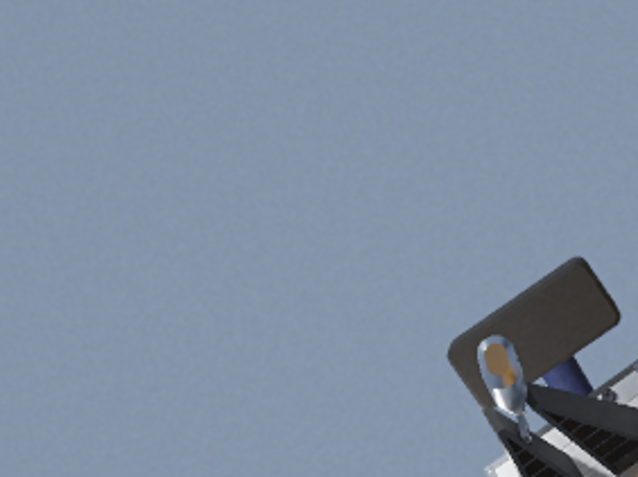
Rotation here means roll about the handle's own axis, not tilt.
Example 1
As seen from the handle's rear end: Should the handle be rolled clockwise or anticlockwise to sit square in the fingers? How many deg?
20.5 degrees clockwise
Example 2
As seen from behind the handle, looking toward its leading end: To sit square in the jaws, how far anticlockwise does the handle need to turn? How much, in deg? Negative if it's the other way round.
-20.5
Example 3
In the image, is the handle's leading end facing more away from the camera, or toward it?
Toward
